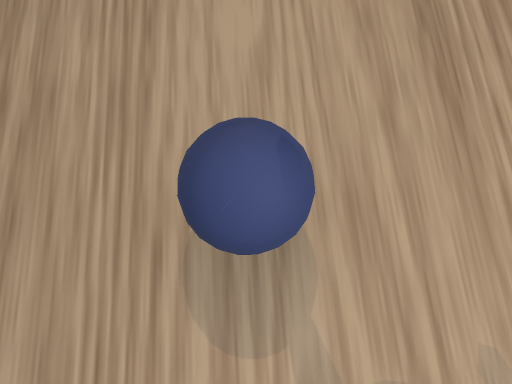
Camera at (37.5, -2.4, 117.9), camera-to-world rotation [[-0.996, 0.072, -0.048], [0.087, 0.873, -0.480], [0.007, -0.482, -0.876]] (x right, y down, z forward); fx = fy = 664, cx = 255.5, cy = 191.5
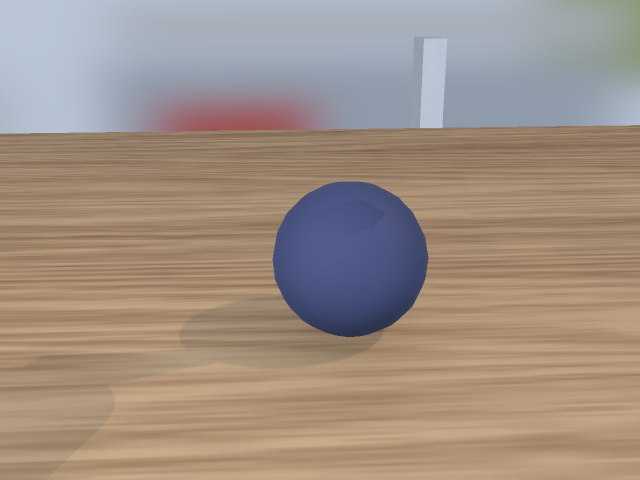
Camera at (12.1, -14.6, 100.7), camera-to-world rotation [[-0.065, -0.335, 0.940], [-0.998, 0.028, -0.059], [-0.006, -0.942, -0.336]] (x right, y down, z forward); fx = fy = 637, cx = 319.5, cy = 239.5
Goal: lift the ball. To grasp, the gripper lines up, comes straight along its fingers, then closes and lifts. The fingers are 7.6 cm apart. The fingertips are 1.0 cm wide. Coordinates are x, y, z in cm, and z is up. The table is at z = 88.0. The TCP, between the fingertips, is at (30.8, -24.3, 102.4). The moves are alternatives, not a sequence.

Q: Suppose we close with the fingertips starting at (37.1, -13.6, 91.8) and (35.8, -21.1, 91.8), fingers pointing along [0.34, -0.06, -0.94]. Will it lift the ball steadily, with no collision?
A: Yes

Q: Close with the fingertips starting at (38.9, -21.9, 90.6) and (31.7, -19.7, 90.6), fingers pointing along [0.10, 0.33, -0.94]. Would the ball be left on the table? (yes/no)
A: yes

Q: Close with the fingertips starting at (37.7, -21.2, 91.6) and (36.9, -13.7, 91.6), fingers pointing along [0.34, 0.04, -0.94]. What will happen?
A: It's held firmly, and lifts cleanly.

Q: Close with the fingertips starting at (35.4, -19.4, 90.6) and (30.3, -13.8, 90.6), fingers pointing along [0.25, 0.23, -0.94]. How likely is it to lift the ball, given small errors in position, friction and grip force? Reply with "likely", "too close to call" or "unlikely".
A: unlikely

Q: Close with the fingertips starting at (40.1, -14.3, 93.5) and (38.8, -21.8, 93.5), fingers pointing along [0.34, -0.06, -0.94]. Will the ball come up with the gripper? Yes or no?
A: No

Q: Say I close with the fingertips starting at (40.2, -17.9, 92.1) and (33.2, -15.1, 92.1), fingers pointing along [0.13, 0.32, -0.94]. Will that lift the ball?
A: Yes
